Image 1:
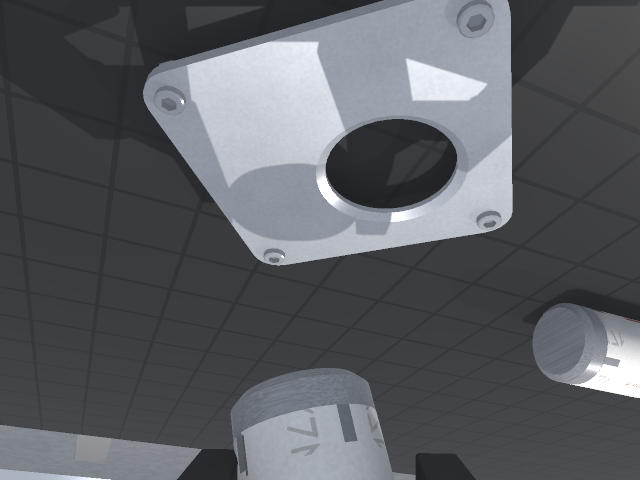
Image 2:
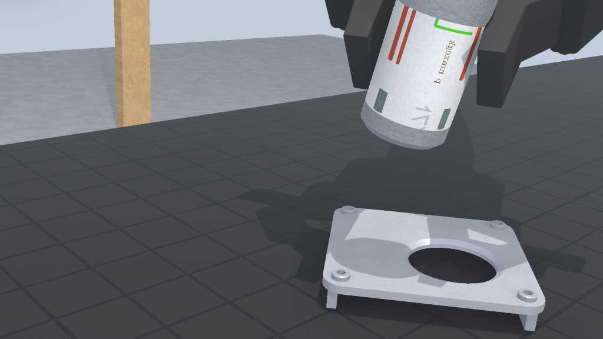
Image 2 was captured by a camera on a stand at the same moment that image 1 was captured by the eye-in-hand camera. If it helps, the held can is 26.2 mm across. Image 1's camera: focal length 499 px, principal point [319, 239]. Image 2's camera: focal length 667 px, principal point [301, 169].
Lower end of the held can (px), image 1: [299, 391]
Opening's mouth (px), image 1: [391, 175]
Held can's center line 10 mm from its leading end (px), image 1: [309, 446]
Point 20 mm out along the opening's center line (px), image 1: [397, 249]
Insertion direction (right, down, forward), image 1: [0.02, -0.80, 0.60]
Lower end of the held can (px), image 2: [400, 132]
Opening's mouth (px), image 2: [452, 259]
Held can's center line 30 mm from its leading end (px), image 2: [433, 36]
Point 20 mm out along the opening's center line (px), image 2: [461, 202]
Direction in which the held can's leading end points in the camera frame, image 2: [-0.24, 0.87, 0.44]
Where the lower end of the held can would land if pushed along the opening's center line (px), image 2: [386, 262]
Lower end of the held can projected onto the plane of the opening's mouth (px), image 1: [307, 214]
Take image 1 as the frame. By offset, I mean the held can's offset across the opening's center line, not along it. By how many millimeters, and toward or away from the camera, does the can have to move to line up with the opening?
12.6 mm toward the camera.
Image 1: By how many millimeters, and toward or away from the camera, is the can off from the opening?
12.6 mm away from the camera.
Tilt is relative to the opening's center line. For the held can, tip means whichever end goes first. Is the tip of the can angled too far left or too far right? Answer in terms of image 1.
Too far left
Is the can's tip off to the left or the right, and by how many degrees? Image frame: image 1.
The left, 13°
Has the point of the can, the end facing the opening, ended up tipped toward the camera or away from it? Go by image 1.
Toward the camera
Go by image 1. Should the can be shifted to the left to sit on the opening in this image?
No
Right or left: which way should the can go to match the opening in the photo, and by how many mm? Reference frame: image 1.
Right, 19.4 mm
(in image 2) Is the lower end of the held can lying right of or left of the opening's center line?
Left
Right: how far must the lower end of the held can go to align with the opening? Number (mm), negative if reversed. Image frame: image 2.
+21.0
